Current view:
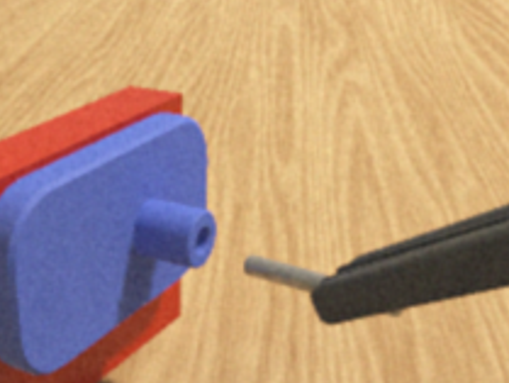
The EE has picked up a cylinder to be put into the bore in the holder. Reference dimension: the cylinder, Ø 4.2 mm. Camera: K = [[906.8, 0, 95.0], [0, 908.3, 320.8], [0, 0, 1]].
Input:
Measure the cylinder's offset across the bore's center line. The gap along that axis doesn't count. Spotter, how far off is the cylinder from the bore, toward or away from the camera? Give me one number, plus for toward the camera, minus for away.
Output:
-3.1 mm

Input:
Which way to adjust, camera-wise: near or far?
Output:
Near.

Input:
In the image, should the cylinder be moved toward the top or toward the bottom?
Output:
Top

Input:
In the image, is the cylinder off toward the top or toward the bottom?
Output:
Bottom
